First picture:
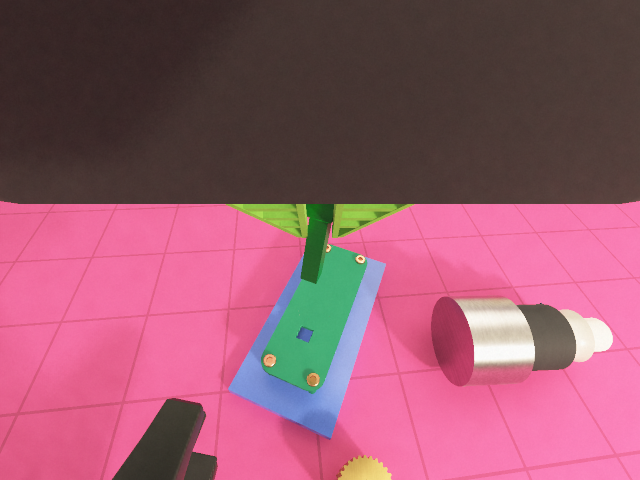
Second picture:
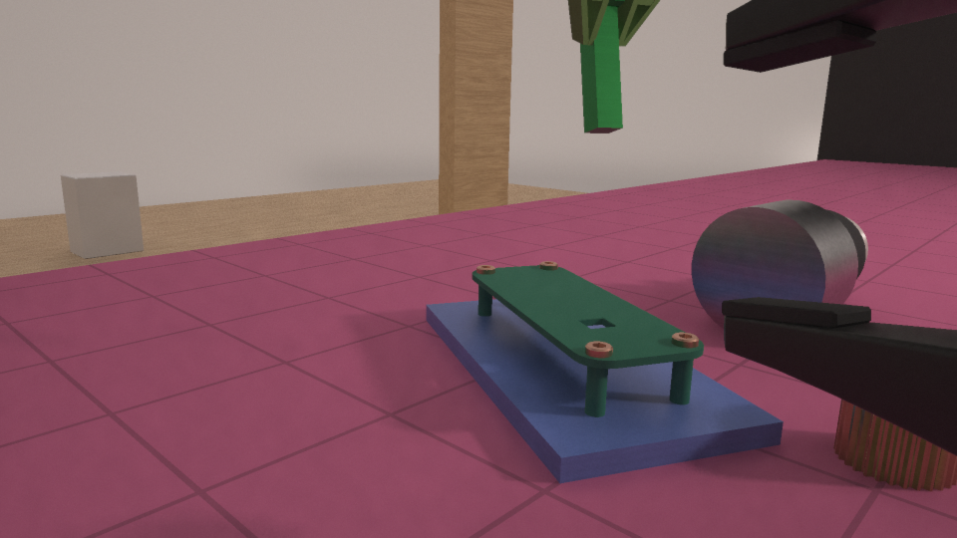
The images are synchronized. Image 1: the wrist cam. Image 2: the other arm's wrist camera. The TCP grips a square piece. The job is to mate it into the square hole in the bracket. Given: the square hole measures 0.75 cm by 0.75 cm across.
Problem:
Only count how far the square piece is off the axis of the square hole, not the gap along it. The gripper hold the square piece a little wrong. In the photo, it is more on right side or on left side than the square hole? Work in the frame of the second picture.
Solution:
Left side

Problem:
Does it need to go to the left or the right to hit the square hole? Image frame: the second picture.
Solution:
right

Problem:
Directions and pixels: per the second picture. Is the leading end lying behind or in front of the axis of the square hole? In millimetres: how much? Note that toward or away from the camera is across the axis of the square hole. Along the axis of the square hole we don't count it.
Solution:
Behind, 4 mm

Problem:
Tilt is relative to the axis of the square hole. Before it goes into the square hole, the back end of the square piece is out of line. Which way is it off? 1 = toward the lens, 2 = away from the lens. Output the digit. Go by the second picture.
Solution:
2

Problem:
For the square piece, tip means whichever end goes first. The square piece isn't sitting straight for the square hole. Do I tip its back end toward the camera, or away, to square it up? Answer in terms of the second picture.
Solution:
Toward

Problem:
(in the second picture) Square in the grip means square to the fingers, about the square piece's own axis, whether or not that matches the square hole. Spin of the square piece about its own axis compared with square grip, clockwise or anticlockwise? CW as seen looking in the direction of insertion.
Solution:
Clockwise
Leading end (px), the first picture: [311, 276]
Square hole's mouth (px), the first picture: [304, 333]
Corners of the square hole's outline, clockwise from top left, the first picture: [301, 325], [313, 330], [308, 342], [295, 337]
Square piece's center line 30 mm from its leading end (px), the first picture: [321, 218]
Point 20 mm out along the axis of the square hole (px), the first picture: [305, 317]
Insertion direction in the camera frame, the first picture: [-0.05, 0.66, 0.75]
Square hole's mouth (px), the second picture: [596, 323]
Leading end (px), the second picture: [603, 130]
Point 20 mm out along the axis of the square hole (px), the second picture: [601, 251]
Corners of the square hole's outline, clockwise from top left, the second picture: [578, 320], [602, 317], [616, 326], [591, 328]
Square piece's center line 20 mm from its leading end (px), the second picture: [599, 54]
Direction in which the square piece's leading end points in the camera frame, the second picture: [0.05, 1.00, 0.01]
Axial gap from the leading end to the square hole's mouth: 52 mm
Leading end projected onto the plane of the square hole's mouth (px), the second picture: [591, 318]
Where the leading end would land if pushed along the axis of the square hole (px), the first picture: [308, 327]

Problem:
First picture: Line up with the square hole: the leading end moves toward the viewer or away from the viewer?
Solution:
Toward

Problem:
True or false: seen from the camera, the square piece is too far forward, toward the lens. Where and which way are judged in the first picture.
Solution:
False

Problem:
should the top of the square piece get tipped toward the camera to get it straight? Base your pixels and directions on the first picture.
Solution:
yes

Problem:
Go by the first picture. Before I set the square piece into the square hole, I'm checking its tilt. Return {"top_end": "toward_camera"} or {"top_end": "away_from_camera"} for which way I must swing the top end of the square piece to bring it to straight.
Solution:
{"top_end": "toward_camera"}
